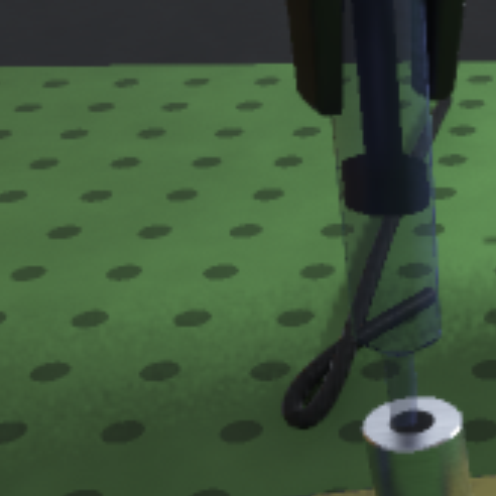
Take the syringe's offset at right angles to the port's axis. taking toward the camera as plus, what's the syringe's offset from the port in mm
+1.9 mm
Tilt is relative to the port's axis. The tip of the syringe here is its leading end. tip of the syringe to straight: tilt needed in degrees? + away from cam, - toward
+3.2°
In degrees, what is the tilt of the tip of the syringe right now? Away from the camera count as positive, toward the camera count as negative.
-3.2°
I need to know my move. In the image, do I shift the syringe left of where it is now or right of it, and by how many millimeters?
Right of it, 1.5 mm
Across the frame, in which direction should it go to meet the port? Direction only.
right
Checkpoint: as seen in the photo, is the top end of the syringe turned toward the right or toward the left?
right
